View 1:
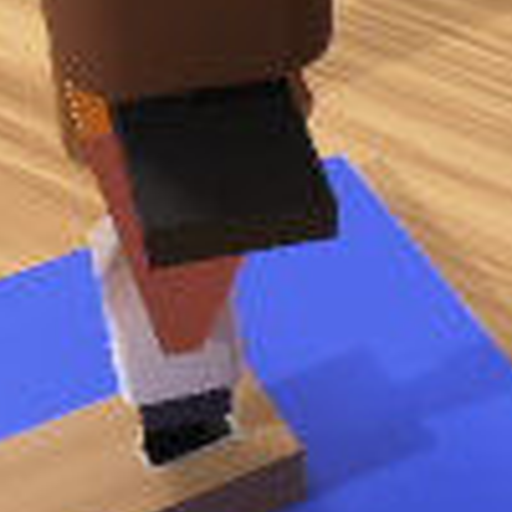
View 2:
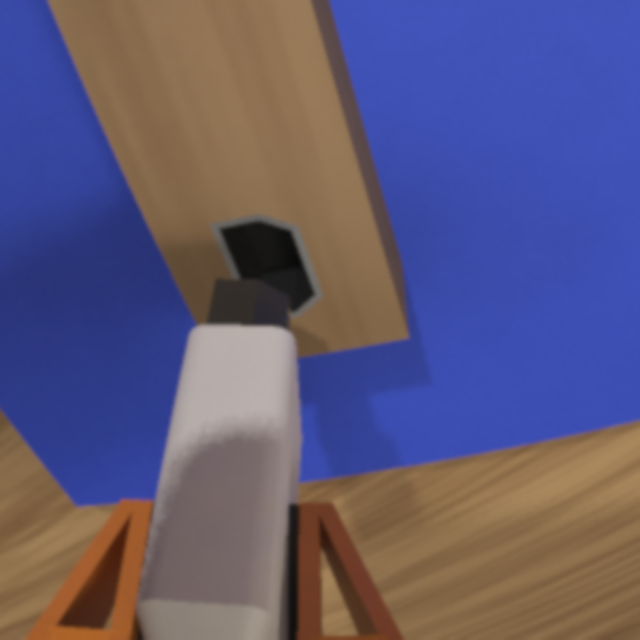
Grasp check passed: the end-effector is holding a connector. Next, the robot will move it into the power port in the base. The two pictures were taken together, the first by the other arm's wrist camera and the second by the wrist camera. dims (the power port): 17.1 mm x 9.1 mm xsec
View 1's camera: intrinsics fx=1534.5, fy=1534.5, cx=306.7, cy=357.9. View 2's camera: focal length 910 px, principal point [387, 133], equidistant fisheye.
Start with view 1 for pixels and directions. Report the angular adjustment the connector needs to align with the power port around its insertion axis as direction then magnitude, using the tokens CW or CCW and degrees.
CCW 14

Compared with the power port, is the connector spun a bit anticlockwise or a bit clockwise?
clockwise

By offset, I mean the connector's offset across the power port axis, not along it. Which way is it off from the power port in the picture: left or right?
Right

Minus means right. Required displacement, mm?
1 mm

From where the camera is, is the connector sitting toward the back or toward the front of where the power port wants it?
front

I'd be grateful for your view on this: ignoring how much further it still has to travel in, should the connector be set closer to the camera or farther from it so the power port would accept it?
farther
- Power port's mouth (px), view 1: [184, 434]
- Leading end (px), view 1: [184, 404]
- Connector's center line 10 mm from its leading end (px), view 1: [179, 372]
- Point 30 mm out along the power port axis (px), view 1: [173, 329]
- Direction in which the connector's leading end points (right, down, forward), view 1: [0.03, 0.61, 0.79]
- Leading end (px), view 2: [256, 328]
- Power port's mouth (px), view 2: [271, 269]
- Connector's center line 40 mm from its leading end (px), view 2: [220, 612]
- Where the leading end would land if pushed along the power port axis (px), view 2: [260, 271]
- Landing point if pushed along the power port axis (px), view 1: [188, 439]

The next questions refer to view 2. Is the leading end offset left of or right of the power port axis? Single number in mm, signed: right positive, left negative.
-1

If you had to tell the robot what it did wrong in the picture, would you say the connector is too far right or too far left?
I'd say it's too far left.
